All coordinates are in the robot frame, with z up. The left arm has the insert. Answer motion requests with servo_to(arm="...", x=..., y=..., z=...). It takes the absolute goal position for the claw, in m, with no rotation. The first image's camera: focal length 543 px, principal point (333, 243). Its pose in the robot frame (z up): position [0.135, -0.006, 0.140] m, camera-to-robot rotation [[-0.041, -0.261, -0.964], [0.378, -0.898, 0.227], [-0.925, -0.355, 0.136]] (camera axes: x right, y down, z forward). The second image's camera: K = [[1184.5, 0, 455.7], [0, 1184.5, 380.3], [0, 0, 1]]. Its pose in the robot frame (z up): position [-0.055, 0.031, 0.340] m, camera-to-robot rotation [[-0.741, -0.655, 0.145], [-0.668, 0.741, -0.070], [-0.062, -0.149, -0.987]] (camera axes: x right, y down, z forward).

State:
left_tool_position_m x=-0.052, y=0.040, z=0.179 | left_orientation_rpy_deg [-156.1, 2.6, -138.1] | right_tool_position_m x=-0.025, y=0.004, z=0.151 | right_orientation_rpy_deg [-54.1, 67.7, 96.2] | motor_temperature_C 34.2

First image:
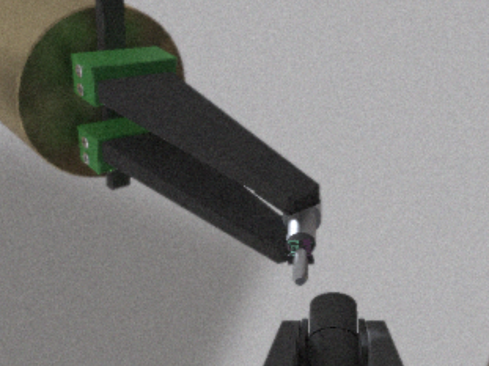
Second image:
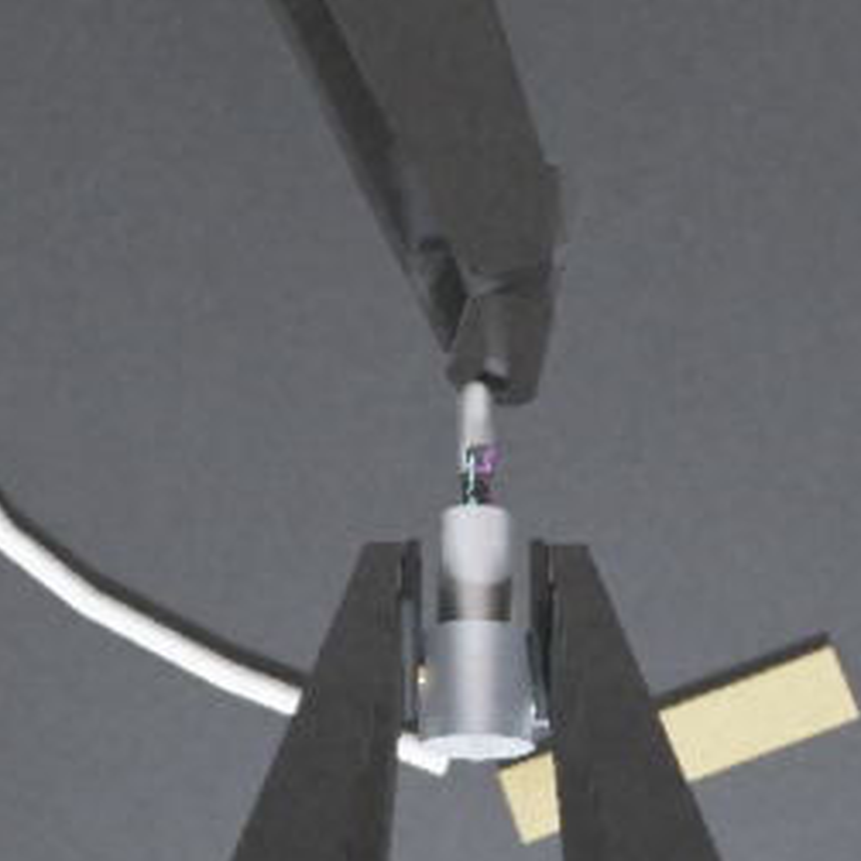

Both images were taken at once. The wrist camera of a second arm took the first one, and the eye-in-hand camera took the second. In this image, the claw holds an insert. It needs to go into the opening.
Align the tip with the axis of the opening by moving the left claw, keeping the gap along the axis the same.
servo_to(arm="left", x=-0.055, y=0.043, z=0.169)
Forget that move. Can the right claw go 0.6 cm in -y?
servo_to(arm="right", x=-0.025, y=-0.002, z=0.151)
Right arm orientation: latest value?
[-54.1, 67.7, 96.2]
